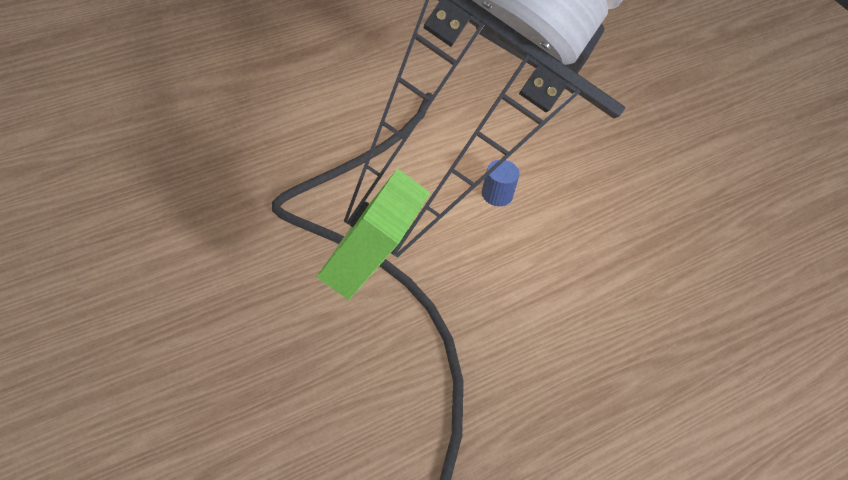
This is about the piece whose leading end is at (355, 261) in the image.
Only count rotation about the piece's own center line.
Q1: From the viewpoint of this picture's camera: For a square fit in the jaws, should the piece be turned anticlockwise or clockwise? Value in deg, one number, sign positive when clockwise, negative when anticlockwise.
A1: -3
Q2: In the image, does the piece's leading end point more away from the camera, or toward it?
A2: toward
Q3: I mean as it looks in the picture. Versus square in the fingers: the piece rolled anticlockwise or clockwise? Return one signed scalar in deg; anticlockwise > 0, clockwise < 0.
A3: -3
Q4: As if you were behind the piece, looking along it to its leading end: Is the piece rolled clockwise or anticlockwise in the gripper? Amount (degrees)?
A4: anticlockwise, 3°
